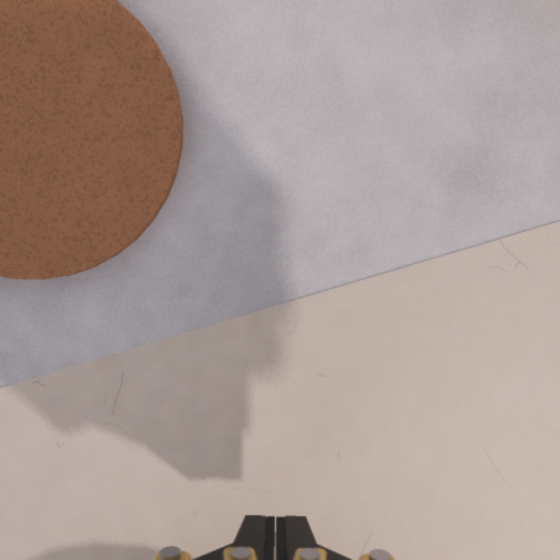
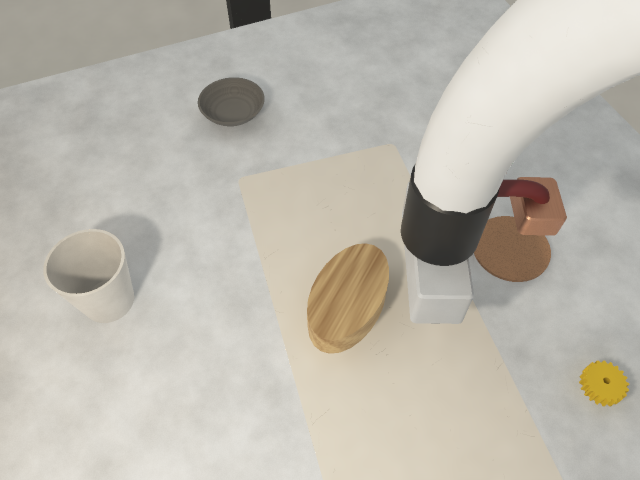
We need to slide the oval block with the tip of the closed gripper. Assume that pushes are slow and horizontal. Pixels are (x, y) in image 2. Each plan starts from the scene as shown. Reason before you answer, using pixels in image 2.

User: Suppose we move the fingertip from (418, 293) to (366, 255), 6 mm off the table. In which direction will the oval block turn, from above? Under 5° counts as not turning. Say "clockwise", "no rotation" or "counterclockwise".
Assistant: Center of mass: (348, 297)
Looking along the push, its line passes 59 mm right of the center of mass.
Pushing on the right turns it counterclockwise.
Answer: counterclockwise

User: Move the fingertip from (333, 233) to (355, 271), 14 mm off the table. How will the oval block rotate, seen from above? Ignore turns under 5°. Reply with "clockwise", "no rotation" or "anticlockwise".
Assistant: Center of mass: (348, 297)
Looking along the push, its line passes 22 mm left of the center of mass.
Pushing on the left turns it clockwise.
Answer: clockwise
